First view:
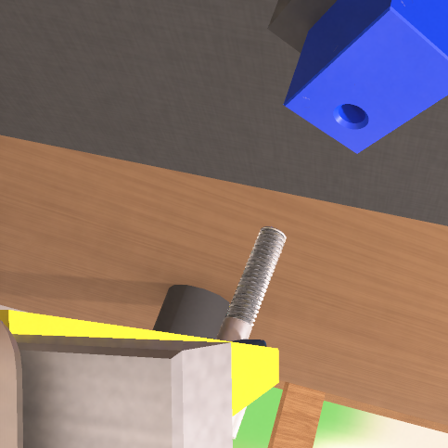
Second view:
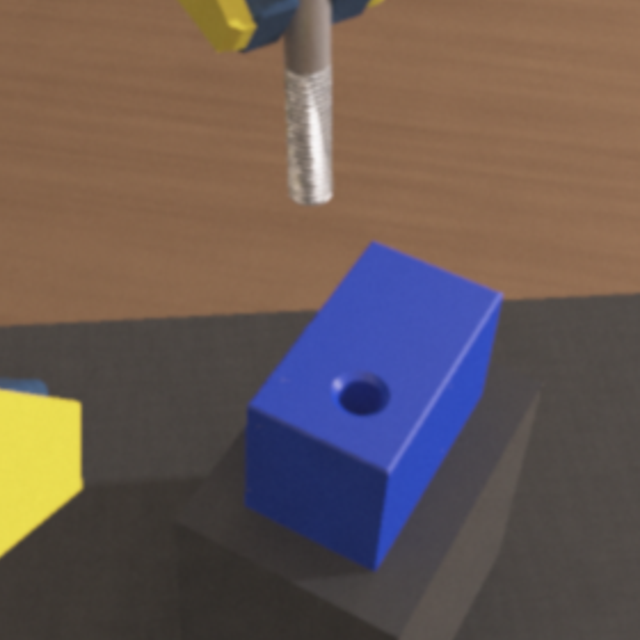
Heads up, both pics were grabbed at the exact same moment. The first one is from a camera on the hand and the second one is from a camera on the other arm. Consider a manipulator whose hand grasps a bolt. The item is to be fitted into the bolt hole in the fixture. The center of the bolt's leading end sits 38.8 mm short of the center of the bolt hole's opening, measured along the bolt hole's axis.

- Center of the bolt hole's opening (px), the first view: (351,116)
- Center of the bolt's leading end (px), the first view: (273,233)
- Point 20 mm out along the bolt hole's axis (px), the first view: (333,181)
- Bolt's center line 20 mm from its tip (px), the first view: (241,315)
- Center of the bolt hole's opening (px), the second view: (360,393)
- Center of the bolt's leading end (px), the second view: (310,193)
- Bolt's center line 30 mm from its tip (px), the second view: (305,4)
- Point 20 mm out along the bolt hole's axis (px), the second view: (370,305)
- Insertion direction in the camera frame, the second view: [-0.01, 0.72, 0.70]
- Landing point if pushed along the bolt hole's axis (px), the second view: (299,375)
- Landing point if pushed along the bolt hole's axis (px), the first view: (315,98)
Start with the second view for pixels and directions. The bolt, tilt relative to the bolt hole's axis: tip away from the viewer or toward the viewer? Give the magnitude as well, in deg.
Toward, 2 degrees
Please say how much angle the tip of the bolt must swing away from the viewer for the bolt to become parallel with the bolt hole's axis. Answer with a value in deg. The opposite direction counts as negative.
2
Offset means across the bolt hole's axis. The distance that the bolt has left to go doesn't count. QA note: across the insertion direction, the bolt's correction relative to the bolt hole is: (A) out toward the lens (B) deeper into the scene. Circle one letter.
A
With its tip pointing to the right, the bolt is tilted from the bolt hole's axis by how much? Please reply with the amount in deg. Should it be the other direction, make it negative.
4
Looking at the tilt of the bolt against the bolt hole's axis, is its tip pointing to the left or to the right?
Right
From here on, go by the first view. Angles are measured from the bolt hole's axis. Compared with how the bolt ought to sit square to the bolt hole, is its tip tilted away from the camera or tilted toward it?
Away from the camera
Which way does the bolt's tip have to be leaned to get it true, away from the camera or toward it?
Toward
